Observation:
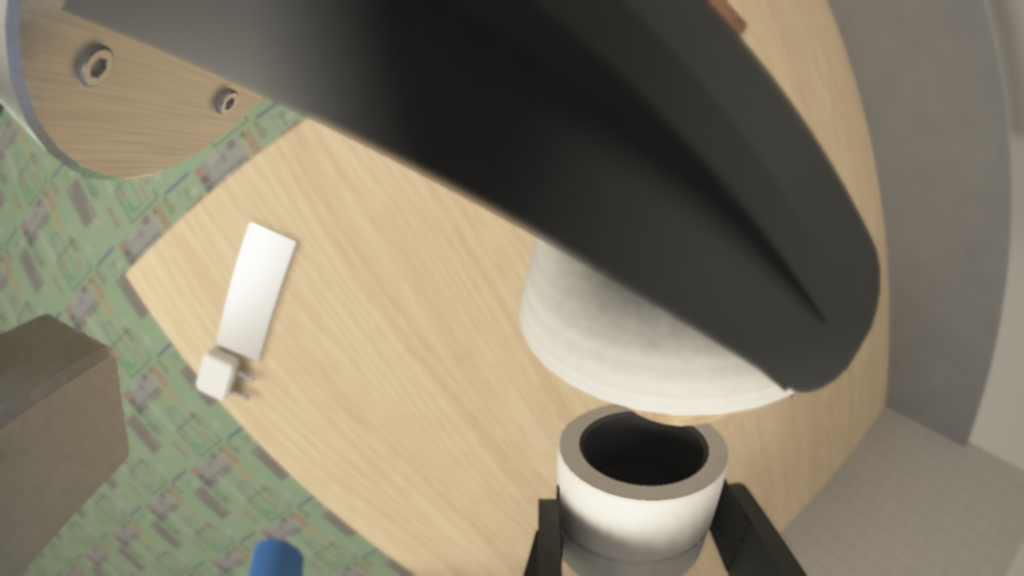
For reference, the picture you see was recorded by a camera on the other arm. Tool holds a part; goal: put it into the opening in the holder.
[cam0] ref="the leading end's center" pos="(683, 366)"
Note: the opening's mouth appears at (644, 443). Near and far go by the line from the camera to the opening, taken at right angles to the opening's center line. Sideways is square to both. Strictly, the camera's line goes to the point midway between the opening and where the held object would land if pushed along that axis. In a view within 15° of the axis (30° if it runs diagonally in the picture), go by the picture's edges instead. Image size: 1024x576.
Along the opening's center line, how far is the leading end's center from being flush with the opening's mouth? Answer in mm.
26.1 mm

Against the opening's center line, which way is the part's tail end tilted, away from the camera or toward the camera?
Toward

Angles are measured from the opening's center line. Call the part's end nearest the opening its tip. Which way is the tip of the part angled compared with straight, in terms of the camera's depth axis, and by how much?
Away from the camera, 19°

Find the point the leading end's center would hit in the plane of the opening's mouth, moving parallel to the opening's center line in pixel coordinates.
(664, 482)

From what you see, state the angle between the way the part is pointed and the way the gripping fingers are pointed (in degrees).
43

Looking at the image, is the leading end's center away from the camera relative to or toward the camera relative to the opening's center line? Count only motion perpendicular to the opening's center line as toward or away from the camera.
Toward

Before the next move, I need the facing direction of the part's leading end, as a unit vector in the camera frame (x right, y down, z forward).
[0.21, 0.83, 0.51]

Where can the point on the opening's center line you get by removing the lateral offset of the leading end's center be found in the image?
(656, 337)

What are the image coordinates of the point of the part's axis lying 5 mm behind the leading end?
(684, 344)

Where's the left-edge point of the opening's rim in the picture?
(585, 435)

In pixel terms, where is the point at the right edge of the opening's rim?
(705, 450)

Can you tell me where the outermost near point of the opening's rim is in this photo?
(636, 482)

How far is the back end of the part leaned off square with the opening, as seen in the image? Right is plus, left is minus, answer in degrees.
-4°

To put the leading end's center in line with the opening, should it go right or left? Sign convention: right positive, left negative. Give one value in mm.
-5.7

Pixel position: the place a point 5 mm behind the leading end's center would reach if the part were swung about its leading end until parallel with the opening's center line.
(686, 339)
